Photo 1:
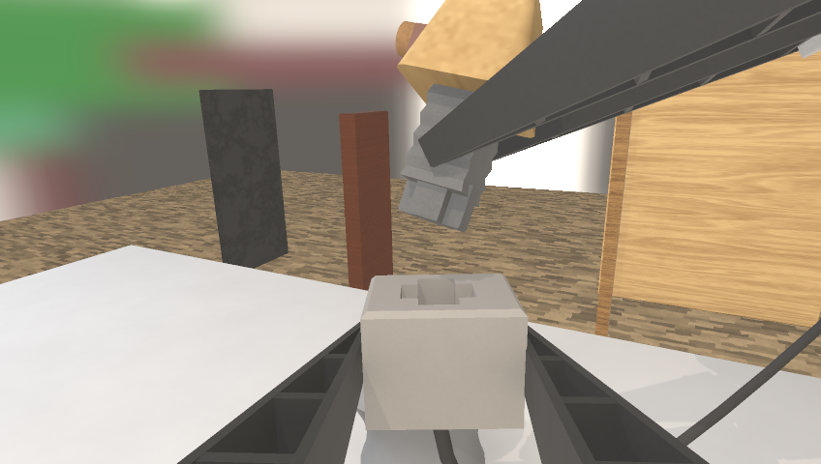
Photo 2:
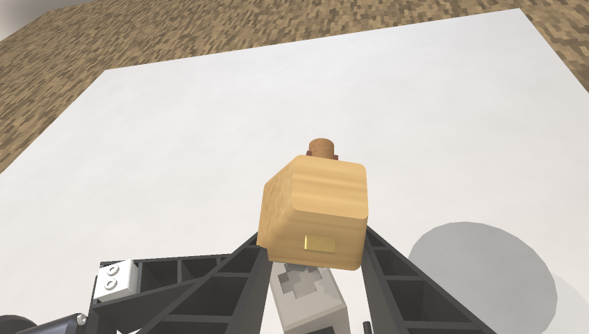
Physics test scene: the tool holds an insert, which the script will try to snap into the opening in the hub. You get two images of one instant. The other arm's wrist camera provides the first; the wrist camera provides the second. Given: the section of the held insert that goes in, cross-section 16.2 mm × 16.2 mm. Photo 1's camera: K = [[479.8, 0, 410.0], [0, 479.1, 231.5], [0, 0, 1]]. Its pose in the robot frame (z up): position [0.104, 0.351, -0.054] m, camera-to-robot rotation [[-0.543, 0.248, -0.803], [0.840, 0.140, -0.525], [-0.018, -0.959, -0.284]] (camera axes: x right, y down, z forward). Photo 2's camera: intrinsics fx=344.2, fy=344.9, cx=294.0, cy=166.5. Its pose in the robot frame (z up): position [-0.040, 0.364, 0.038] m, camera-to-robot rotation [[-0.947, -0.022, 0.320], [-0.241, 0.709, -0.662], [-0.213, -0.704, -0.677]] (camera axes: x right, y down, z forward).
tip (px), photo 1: (431, 221)
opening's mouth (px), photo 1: (437, 290)
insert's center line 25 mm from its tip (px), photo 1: (463, 125)
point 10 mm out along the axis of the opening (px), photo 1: (437, 252)
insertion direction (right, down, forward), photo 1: [0.02, 0.97, 0.23]
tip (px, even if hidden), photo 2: (295, 252)
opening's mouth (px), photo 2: (299, 277)
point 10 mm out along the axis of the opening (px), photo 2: (296, 265)
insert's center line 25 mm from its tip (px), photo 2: (307, 229)
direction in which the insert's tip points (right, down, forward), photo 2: [-0.17, 0.53, 0.83]
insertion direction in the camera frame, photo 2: [0.16, 0.72, 0.67]
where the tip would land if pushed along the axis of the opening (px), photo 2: (301, 273)
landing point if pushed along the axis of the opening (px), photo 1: (432, 288)

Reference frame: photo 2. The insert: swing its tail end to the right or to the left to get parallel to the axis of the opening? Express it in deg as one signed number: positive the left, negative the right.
15

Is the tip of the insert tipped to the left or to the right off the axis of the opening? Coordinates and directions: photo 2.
left

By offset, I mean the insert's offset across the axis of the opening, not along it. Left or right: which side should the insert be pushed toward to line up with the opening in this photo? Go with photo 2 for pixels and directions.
left

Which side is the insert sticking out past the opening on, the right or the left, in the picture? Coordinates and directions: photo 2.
right

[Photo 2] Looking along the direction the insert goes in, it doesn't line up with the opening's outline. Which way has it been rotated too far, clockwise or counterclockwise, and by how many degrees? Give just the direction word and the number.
clockwise 22

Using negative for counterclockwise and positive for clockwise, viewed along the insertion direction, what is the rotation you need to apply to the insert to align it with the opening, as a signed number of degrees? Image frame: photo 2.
-22°

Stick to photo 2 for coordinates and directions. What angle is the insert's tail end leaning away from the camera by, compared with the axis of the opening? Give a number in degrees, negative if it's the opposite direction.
-19

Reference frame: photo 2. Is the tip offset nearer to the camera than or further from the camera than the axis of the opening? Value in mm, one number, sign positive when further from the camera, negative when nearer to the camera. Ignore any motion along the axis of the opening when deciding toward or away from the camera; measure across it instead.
1

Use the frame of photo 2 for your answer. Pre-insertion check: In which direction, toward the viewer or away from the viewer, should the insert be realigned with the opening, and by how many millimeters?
Toward the viewer, 1 mm

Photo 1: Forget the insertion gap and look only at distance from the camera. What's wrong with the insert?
Too far from the camera.

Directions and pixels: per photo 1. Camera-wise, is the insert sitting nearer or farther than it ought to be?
farther
